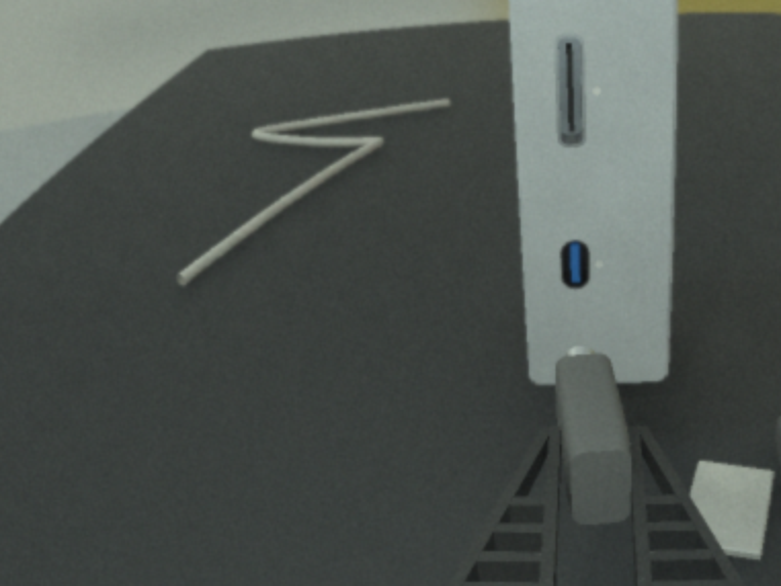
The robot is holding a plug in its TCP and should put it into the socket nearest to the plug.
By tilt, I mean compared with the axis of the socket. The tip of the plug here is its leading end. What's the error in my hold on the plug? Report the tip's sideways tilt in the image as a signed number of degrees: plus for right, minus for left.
-4°
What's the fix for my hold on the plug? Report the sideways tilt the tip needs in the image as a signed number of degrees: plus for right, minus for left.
4°
